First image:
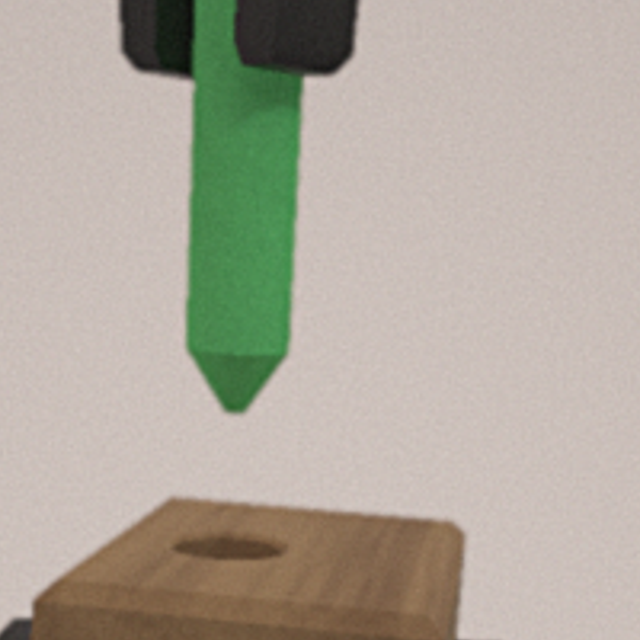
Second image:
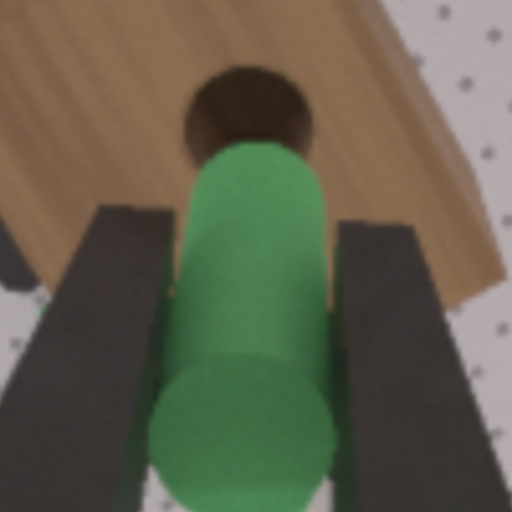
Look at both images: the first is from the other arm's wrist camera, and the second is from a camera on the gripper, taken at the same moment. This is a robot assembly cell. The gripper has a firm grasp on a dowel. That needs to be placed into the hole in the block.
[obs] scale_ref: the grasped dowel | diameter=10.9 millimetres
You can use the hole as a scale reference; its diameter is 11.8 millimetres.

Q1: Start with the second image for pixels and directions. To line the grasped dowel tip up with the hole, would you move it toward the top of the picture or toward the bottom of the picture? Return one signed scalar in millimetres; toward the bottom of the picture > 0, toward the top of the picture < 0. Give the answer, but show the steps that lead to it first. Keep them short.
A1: Leading end at (258, 186), hole at (248, 131)
Gap along the axis ≈ 13.9 mm
Pushed straight in, it lands at (261, 145)
Its miss has a component of 14.5 px toward the bottom of the picture
Scale that way ≈ 10.72 px/mm
Offset = 14.5 / 10.72 = 1.4 mm
Answer: -1.4

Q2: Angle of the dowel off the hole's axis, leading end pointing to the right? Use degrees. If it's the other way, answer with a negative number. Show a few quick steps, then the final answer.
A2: Leading end at (258, 186)
50 mm back along its center line: (244, 402)
If it were straight, that would be at (244, 402)
The difference has a component of 0.0 px to the left
At about 16.41 px/mm, that's 0.0 / 16.41 = 0.0 mm
Its rear end leans asin(0.0 / 50) = 0° that way
Answer: 0

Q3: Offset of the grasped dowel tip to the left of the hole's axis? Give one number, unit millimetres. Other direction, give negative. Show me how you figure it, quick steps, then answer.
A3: Leading end at (258, 186), hole at (248, 131)
Gap along the axis ≈ 13.9 mm
Pushed straight in, it lands at (261, 145)
Its miss has a component of 12.3 px to the right
Scale that way ≈ 11.05 px/mm
Offset = 12.3 / 11.05 = 1.1 mm
Answer: -1.1
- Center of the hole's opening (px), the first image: (228, 545)
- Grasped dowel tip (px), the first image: (234, 412)
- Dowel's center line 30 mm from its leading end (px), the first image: (247, 109)
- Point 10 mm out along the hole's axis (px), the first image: (232, 452)
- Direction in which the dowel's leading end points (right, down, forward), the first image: [-0.05, 0.97, 0.25]
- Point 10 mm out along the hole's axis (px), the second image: (246, 159)
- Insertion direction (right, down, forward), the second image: [-0.01, -0.25, 0.97]
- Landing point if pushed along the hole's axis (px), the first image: (229, 541)

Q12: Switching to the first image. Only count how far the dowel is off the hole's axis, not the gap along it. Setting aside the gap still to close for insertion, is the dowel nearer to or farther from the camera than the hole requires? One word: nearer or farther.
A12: farther
